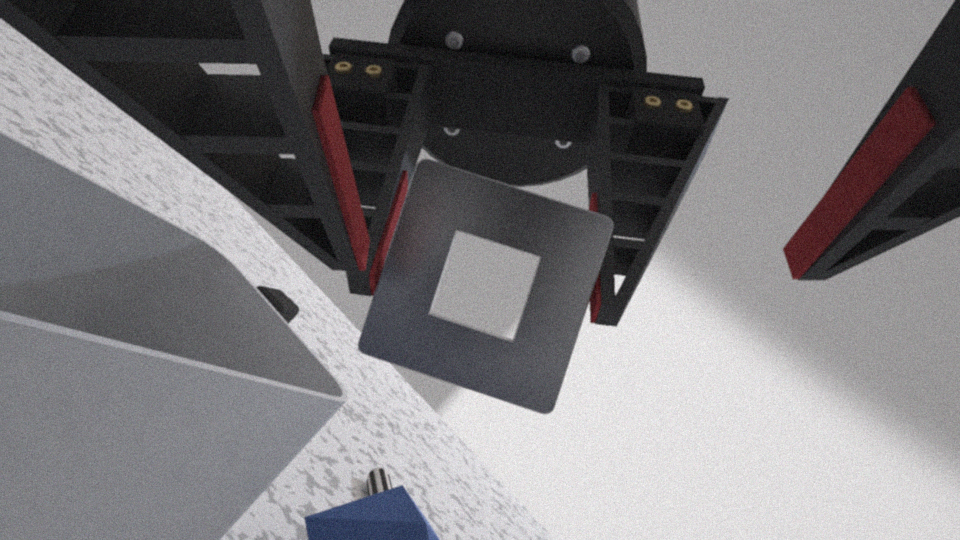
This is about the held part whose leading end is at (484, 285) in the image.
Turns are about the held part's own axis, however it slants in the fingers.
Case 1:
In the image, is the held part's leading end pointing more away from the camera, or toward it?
toward
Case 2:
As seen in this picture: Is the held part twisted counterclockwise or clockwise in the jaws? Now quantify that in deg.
clockwise, 11.1 degrees
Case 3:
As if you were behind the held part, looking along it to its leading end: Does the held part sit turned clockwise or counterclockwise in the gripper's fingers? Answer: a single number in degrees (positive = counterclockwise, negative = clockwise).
11.1
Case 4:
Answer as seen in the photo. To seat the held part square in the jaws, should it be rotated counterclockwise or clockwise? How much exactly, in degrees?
counterclockwise, 11.1 degrees
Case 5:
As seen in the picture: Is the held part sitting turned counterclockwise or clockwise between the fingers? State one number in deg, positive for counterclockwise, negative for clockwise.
-11.1
